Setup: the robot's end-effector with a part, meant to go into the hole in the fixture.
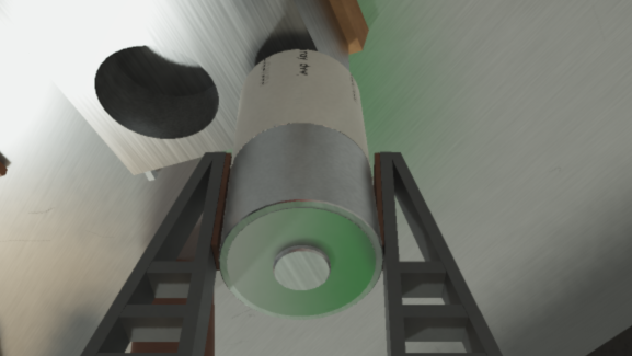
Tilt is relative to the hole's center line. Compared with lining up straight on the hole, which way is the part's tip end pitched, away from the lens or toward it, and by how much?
Away from the lens, 11°
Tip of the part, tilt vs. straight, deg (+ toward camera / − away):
-11°
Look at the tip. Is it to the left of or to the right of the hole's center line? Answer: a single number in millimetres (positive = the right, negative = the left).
30.8
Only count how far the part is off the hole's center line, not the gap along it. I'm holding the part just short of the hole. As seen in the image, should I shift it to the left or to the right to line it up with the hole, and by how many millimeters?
To the left, 30.8 mm
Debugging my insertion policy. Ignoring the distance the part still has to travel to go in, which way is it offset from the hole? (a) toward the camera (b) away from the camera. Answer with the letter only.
a
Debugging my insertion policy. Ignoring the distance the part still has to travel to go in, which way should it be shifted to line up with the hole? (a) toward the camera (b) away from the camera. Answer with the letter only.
b
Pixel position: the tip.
x=300, y=103
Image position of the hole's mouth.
x=157, y=95
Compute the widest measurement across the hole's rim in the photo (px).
127
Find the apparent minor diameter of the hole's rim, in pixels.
90
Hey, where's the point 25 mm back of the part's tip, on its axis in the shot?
x=300, y=171
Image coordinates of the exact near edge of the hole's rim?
x=161, y=46
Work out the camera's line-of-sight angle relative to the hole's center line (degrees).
43
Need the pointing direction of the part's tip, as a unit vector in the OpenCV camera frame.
[-0.05, -0.58, 0.81]
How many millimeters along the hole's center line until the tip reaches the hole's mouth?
5.3 mm
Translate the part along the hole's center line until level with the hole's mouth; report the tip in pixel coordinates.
x=301, y=87
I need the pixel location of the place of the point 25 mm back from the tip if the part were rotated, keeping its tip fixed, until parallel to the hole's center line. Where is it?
x=294, y=189
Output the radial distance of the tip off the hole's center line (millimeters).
32.5
